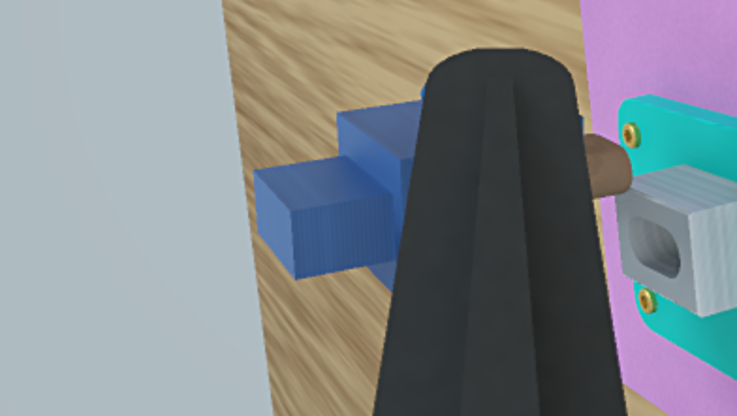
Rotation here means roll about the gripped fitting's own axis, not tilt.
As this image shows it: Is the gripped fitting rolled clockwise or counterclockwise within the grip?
counterclockwise
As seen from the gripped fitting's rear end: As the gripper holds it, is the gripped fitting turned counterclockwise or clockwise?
counterclockwise
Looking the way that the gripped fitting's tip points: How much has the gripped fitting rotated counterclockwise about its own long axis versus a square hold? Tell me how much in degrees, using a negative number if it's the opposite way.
17
